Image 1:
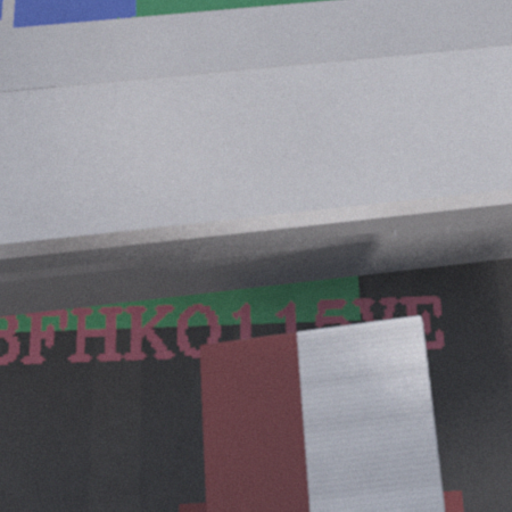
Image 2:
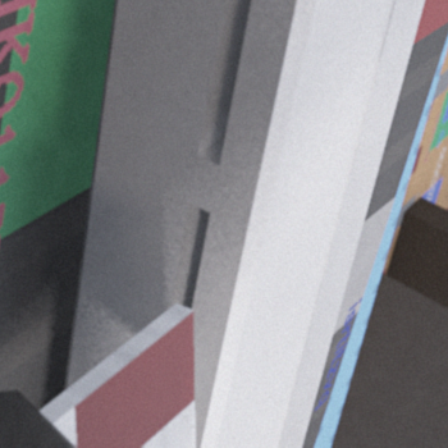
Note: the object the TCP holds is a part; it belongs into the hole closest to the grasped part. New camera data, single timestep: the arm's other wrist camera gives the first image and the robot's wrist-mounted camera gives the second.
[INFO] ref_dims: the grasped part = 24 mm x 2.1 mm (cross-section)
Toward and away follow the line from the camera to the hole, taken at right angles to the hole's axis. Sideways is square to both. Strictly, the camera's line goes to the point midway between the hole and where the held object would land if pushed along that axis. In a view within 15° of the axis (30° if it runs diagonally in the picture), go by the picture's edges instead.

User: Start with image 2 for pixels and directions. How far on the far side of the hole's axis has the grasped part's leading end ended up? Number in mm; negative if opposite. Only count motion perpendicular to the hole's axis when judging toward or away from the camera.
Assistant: -5
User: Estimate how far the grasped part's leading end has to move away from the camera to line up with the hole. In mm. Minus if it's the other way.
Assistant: 5
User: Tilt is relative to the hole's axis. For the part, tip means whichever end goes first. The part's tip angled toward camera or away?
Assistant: away
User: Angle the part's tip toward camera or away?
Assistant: toward
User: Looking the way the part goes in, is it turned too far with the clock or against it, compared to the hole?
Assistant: Against it
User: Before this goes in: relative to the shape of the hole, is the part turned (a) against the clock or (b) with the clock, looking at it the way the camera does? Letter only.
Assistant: a
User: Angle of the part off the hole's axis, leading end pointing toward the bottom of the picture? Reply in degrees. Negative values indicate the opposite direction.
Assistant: 1.1
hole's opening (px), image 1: (294, 245)
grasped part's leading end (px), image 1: (311, 332)
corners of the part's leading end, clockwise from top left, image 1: (199, 344), (420, 314), (422, 320), (205, 349)
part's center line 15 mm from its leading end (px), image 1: (322, 473)
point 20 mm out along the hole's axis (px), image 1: (315, 409)
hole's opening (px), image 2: (183, 293)
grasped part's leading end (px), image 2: (187, 406)
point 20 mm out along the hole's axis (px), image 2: (72, 385)
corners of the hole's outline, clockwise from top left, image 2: (188, 201), (210, 213), (178, 377), (159, 365)
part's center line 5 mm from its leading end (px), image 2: (159, 431)
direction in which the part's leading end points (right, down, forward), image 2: [0.65, -0.33, 0.69]
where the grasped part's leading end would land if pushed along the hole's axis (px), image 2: (260, 338)
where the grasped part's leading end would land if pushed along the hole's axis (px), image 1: (295, 213)
